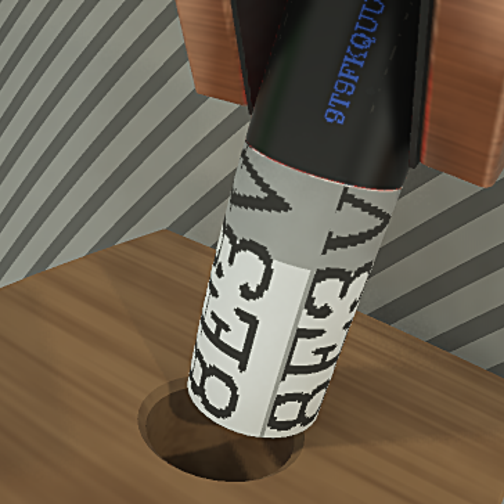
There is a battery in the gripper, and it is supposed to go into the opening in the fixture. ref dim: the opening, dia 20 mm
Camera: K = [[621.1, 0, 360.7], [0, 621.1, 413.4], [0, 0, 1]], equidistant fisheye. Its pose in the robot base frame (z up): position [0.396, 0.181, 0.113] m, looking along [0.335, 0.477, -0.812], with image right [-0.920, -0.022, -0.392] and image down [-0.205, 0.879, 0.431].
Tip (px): x=253, y=394
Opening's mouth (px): x=221, y=423
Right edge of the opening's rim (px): x=296, y=437
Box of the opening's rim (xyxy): [146, 379, 295, 475]
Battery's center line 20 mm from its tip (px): x=291, y=263
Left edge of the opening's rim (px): x=148, y=408
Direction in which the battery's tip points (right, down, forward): [-0.32, 0.77, 0.56]
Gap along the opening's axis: 0.002 m
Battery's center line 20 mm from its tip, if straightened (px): x=283, y=260
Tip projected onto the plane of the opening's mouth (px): x=250, y=407

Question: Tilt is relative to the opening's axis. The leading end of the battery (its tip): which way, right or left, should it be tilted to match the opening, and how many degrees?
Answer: Right, 3°

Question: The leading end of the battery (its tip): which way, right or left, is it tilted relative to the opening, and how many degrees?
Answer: Left, 3°

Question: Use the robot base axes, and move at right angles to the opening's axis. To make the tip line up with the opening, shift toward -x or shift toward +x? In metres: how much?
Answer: 0.001 m +x

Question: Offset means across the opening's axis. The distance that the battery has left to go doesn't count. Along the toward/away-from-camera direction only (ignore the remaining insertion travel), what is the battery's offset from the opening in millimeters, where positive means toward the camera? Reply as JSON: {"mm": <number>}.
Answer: {"mm": -5}

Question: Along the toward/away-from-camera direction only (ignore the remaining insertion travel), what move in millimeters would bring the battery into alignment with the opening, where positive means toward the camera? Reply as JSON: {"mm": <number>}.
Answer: {"mm": 5}

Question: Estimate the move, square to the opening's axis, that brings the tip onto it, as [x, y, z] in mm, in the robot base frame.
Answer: [0.9, -0.2, 5.8]

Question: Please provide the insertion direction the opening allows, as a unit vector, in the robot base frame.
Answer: [0.27, 0.96, 0.00]

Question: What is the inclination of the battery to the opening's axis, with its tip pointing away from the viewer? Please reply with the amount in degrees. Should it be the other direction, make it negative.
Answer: 1

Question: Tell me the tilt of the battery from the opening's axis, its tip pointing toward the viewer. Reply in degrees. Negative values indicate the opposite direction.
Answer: -1

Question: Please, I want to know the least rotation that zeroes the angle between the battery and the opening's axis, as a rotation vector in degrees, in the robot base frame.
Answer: [0, 0, 3]
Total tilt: 3°
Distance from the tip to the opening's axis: 0.006 m
